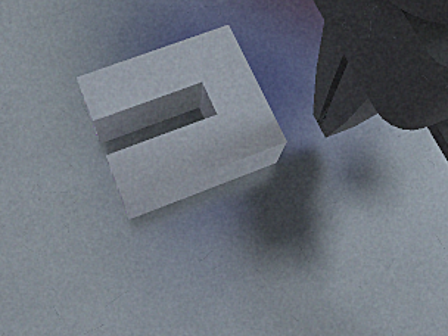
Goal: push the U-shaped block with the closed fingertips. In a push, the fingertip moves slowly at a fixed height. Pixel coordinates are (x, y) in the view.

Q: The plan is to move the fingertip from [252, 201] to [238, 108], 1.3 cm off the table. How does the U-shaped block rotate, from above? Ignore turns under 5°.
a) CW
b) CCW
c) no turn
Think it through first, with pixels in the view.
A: In the view, it goes mostly up.
The center of mass is at [184, 119].
The push's line passes right of the center of mass.
Pushing up, right of the center of mass, turns it counterclockwise.
Answer: b
